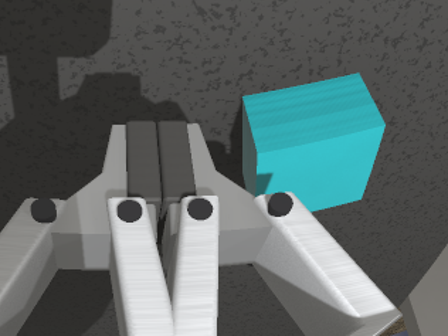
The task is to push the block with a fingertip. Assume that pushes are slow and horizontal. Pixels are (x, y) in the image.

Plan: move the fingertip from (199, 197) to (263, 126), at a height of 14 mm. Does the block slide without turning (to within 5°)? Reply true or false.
false
